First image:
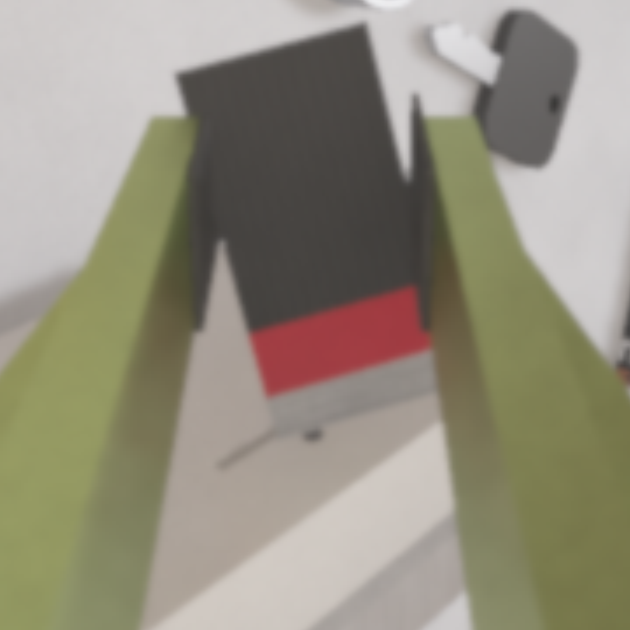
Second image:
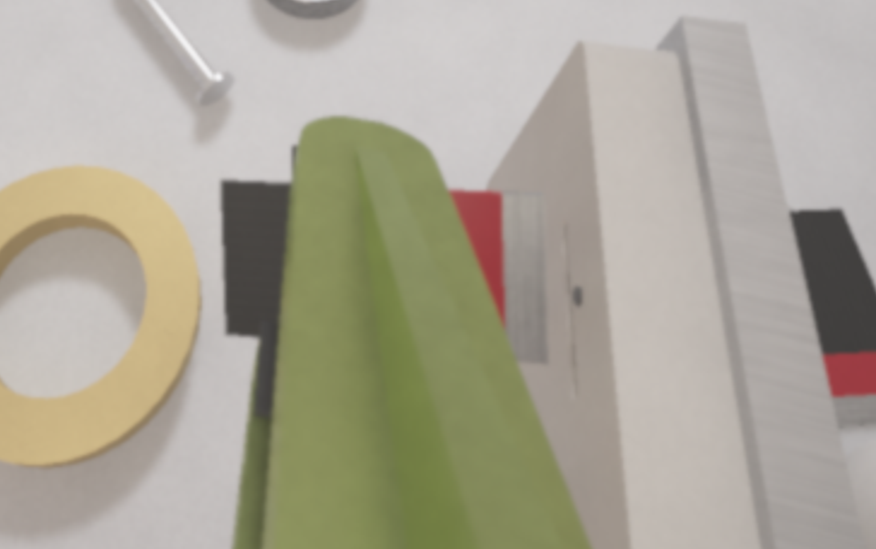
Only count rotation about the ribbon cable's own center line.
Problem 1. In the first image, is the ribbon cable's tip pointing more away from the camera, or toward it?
Away
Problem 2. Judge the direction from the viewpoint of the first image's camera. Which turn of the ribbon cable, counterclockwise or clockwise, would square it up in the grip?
Clockwise
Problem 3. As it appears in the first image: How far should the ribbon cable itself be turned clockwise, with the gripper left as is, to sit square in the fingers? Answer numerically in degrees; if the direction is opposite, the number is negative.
+7
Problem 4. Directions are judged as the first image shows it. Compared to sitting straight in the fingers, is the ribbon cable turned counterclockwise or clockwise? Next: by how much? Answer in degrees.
Counterclockwise, 7°
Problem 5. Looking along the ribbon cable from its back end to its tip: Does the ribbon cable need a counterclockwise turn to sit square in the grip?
No
